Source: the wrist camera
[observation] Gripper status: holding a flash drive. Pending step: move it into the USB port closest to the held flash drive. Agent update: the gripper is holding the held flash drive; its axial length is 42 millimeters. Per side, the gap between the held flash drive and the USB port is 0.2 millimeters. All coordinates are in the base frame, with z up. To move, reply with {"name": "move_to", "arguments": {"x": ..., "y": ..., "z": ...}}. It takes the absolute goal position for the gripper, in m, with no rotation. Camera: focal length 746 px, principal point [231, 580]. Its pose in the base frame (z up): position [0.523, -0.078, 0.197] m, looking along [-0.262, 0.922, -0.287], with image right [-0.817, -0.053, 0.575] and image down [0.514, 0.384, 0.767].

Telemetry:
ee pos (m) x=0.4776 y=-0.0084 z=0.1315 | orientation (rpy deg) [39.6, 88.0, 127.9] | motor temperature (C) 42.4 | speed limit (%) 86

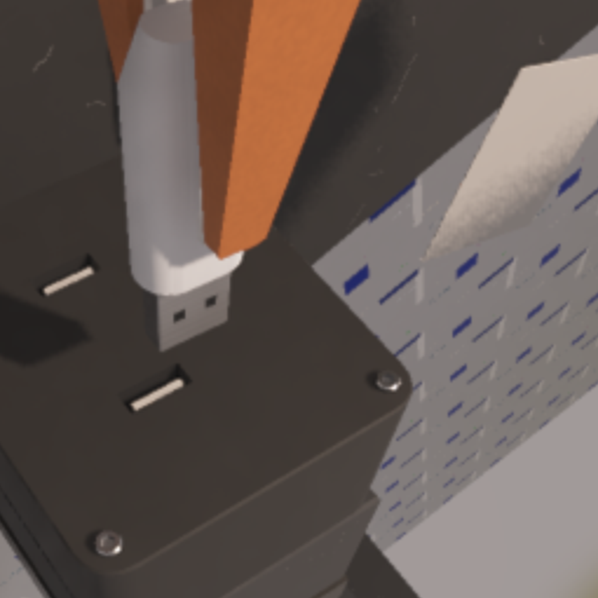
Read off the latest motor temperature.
42.4 C
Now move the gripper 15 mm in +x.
{"name": "move_to", "arguments": {"x": 0.4926, "y": -0.0084, "z": 0.1315}}
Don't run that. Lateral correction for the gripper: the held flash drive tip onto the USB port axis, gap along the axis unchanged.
{"name": "move_to", "arguments": {"x": 0.4815, "y": -0.0084, "z": 0.1278}}
